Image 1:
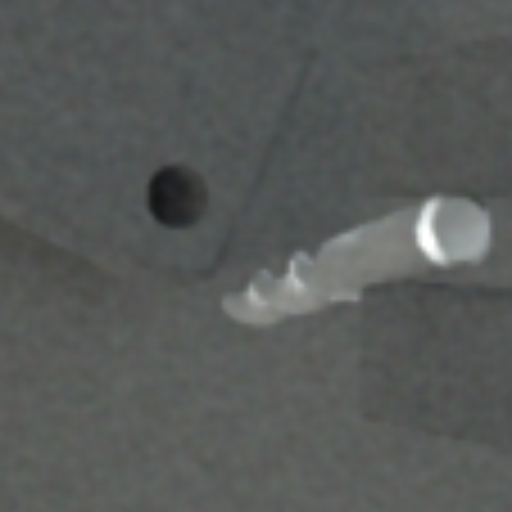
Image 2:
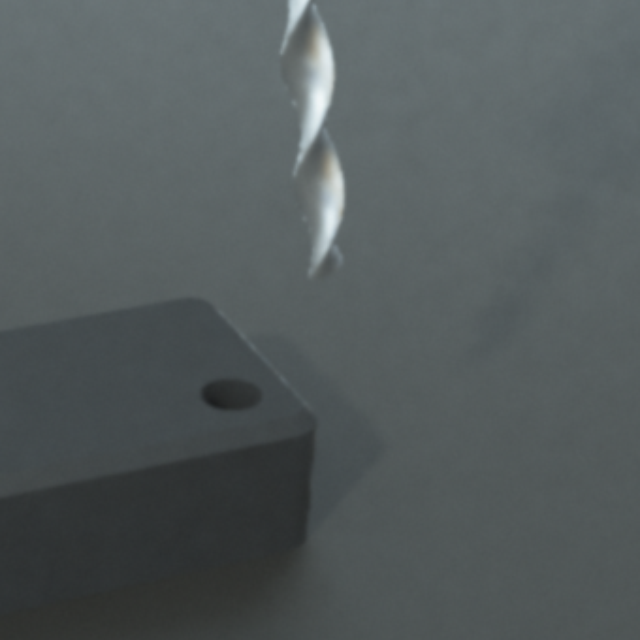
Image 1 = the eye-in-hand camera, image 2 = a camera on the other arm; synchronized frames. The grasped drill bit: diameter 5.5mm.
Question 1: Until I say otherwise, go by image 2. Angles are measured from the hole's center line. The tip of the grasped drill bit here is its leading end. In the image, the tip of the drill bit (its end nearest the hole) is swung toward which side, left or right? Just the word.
right
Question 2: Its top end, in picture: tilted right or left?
left
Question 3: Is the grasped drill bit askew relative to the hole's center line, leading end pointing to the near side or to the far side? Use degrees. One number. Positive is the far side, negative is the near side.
+2
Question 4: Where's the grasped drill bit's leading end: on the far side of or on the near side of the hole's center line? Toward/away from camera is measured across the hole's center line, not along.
Near side
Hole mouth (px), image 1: [177, 196]
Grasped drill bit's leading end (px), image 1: [246, 303]
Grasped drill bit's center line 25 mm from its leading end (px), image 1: [316, 279]
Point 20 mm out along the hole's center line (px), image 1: [240, 188]
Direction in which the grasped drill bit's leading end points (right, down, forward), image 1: [-0.13, 0.11, 0.99]
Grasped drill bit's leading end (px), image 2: [325, 269]
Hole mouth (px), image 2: [231, 394]
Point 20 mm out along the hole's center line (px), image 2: [238, 243]
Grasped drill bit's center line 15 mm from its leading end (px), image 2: [314, 144]
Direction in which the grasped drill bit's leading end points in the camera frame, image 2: [0.18, 0.82, 0.54]
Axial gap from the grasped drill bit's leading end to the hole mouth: 21 mm
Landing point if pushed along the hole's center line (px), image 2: [313, 428]
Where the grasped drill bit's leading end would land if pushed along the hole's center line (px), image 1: [181, 300]
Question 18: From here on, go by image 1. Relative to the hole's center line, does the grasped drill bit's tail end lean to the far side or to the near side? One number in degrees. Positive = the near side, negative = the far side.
+6
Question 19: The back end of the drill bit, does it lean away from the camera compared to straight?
No
